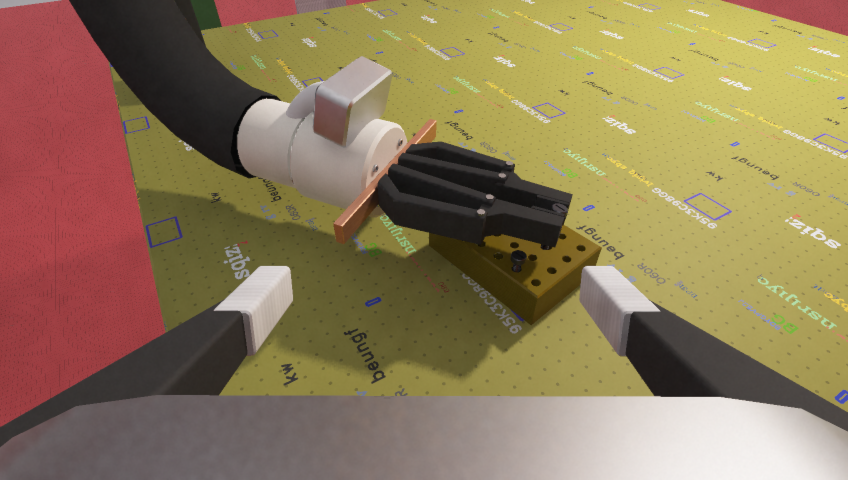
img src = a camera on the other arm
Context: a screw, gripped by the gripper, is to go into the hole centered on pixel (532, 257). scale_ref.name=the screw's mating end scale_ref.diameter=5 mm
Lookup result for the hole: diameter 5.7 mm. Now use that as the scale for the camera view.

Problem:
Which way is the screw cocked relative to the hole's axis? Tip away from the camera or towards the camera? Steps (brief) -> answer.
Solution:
If it were straight, the screw would be seen about 48° from end-on
It's seen about 53° from end-on
Its top leans 53 - 48 = 5° away from the camera, so its tip points towards the camera
=> towards
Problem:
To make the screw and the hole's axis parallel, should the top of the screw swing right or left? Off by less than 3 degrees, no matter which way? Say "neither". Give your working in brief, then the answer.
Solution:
Tip at (544, 247)
30 mm back along its center line: (559, 209)
If it were straight, that would be at (552, 210)
The difference has a component of 6.6 px right
At about 1.77 px/mm, that's 6.6 / 1.77 = 3.7 mm
Its top leans asin(3.7 / 30) = 7° that way, so its tip points left
=> left
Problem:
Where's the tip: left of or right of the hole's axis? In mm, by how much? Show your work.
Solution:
Tip at (544, 247), hole at (532, 257)
Gap along the axis ≈ 9.2 mm
Pushed straight in, it lands at (541, 258)
Its miss has a component of 9.2 px right
Scale that way ≈ 1.61 px/mm
Offset = 9.2 / 1.61 = 5.7 mm
=> 5.7 mm right
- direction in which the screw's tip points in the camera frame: [-0.14, 0.75, 0.64]
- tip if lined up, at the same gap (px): (534, 246)
